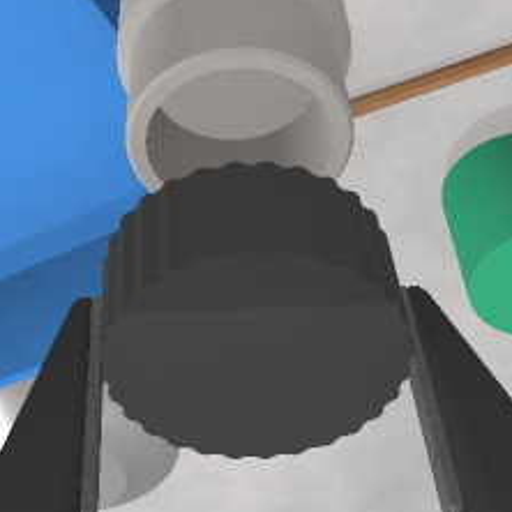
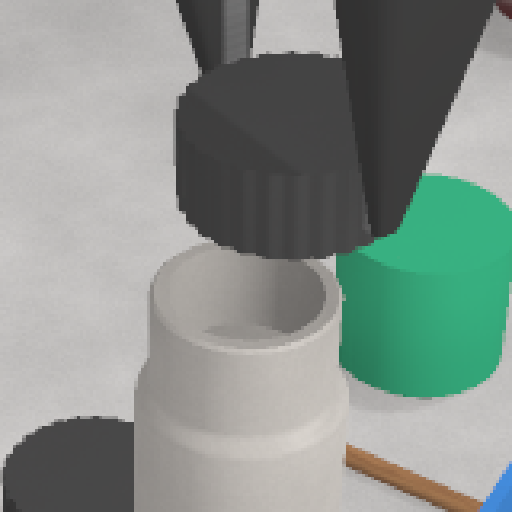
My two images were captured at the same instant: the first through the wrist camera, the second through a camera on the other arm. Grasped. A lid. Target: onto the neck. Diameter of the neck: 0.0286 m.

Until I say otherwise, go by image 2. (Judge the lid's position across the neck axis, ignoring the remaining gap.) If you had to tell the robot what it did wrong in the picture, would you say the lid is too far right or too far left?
I'd say it's too far right.
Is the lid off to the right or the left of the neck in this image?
The right
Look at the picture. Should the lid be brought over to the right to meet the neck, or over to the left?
left
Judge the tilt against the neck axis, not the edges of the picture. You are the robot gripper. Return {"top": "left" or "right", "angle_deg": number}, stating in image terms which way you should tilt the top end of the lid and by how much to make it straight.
{"top": "right", "angle_deg": 2}
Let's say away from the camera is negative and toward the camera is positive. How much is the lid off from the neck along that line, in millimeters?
-4.6 mm
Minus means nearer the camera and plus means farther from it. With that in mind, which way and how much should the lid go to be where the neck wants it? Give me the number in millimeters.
-4.6 mm
